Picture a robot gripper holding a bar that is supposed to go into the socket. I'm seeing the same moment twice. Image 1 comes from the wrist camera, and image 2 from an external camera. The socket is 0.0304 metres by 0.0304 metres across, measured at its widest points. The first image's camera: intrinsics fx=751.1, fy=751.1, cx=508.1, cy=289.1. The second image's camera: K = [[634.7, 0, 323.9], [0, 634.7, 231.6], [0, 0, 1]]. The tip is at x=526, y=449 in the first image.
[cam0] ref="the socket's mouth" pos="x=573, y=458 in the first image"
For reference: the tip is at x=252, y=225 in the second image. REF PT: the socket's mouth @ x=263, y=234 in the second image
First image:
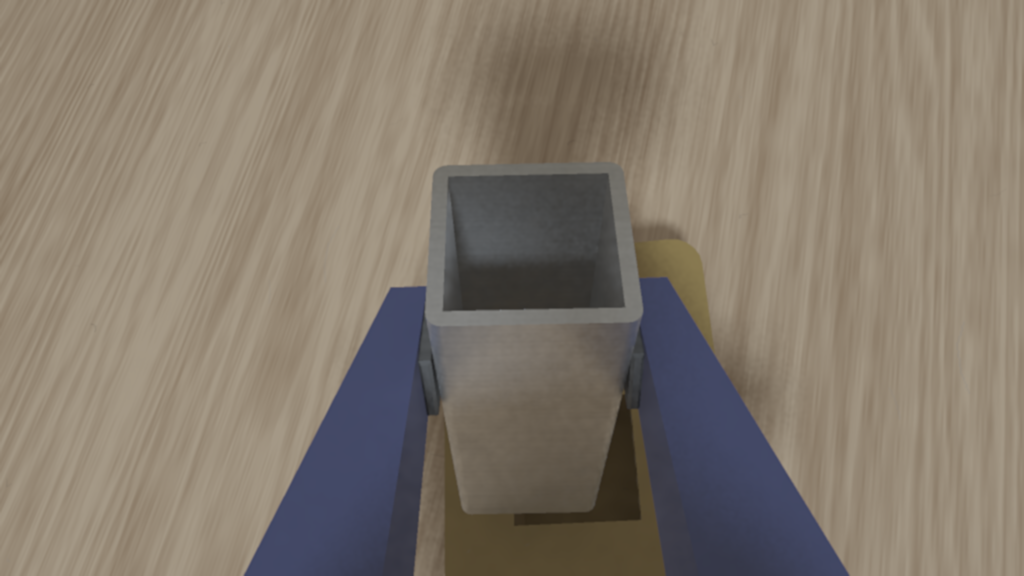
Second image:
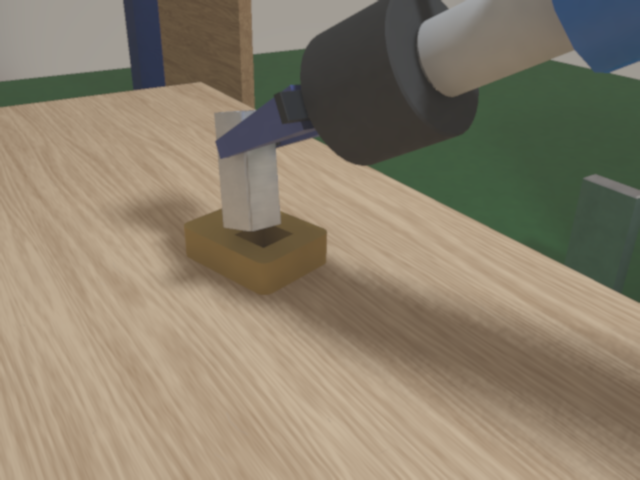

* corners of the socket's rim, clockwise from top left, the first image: x=510, y=401, x=629, y=393, x=641, y=520, x=514, y=525
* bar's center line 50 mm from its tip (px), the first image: x=528, y=341
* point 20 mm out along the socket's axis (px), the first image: x=566, y=444
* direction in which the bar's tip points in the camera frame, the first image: [0.01, 0.57, 0.82]
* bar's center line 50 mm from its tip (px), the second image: x=247, y=154
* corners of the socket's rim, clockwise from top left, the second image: x=234, y=234, x=264, y=221, x=293, y=233, x=263, y=248
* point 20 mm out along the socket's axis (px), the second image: x=263, y=209
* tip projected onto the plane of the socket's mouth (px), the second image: x=252, y=238
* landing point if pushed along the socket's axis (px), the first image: x=532, y=456

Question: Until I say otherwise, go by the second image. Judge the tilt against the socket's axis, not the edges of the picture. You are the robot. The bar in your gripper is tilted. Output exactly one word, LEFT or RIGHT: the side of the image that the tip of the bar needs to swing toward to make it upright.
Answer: LEFT

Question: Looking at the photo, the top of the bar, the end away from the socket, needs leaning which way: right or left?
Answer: right

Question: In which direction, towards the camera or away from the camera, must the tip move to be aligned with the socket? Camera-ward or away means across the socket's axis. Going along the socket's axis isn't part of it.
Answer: away

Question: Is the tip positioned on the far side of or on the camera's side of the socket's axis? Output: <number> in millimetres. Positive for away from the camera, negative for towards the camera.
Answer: -6.2

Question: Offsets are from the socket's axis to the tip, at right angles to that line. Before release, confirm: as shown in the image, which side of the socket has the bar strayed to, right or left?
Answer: Left

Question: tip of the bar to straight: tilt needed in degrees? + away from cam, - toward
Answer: +15°

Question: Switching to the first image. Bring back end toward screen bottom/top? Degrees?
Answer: Toward screen bottom, 13°

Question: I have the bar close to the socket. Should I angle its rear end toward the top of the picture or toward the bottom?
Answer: Bottom
